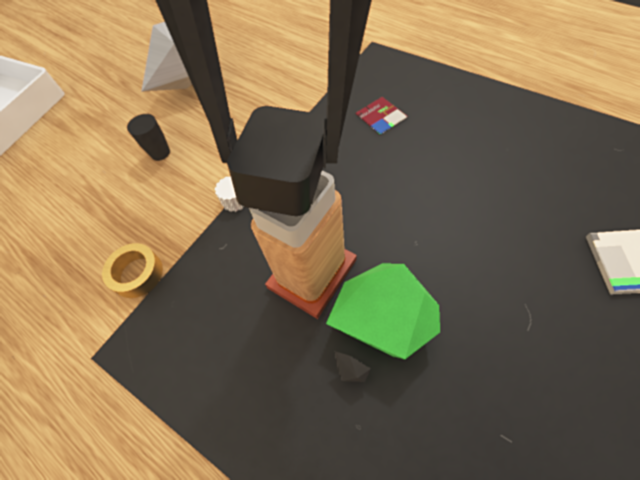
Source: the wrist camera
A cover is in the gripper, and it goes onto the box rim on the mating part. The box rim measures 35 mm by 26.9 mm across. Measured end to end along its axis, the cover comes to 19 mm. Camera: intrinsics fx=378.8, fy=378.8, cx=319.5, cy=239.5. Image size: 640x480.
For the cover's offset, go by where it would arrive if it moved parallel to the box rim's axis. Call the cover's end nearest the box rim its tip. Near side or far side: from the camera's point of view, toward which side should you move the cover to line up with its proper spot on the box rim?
Far side
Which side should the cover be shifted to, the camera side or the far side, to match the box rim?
The far side, 2 mm.
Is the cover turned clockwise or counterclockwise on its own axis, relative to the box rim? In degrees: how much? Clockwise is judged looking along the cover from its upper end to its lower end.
21° counterclockwise
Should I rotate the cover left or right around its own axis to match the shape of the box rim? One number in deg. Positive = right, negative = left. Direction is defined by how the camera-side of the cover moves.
-21
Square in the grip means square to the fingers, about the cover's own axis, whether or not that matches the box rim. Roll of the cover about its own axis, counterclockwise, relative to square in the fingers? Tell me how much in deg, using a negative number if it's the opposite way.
-13
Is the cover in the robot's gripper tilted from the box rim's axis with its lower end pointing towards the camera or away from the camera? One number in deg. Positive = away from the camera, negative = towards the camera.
-4
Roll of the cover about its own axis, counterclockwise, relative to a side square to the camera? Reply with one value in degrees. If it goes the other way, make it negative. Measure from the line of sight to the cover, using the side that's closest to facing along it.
-20
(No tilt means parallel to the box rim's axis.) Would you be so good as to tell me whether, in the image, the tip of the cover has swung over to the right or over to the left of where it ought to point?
It has swung 7° over to the left.
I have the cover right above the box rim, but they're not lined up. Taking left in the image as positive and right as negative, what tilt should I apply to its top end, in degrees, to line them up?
7°
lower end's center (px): (282, 176)
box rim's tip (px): (291, 192)
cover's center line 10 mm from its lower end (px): (281, 159)
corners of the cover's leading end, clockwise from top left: (261, 140), (328, 151), (307, 219), (231, 205)
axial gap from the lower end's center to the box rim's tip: 15 mm
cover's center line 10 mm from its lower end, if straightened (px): (278, 161)
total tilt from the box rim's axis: 8°
